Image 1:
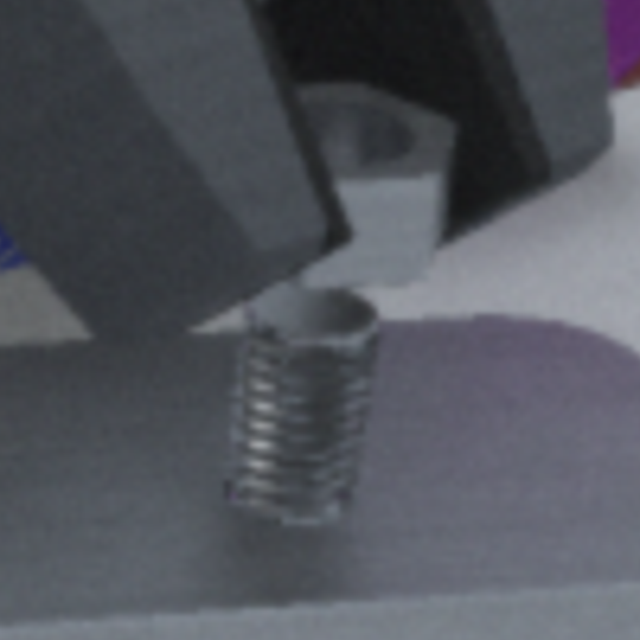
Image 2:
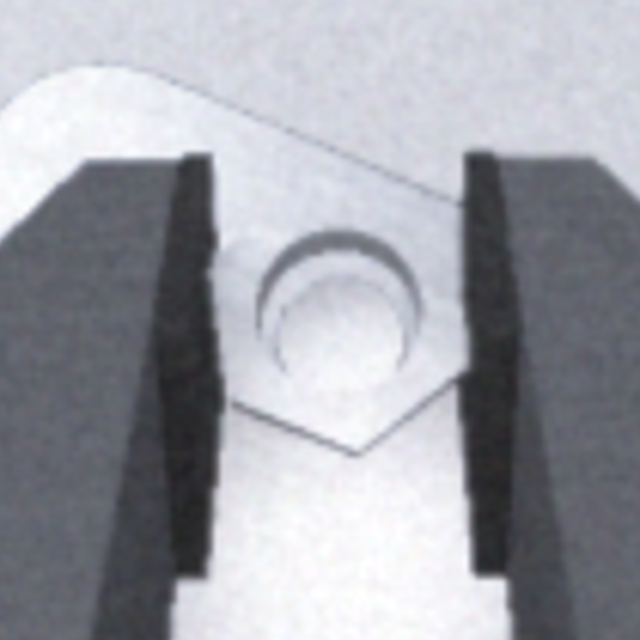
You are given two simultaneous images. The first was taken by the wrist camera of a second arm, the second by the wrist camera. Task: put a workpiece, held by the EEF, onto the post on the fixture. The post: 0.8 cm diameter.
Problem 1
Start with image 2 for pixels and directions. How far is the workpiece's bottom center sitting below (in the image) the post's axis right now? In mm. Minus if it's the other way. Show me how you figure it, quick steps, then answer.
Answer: Bottom at (339, 329), post at (340, 339)
Gap along the axis ≈ 4.5 mm
Pushed straight on, it lands at (340, 340)
Its miss has a component of 0.2 px down in the image
Scale that way ≈ 16.98 px/mm
Offset = 0.2 / 16.98 = 0.0 mm
So: 0.0

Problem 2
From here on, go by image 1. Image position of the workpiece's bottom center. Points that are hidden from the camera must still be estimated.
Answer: (322, 239)

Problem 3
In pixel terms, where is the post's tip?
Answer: (313, 309)

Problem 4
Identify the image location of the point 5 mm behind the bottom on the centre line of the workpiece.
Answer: (333, 161)

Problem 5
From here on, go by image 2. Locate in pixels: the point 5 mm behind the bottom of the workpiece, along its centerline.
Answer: (339, 315)

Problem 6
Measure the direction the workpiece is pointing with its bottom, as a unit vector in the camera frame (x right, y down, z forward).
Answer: [-0.01, 0.12, 0.99]

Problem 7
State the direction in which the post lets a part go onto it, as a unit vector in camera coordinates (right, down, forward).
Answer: [-0.01, 0.11, 0.99]

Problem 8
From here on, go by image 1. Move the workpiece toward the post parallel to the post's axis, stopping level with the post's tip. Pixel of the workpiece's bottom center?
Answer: (313, 309)
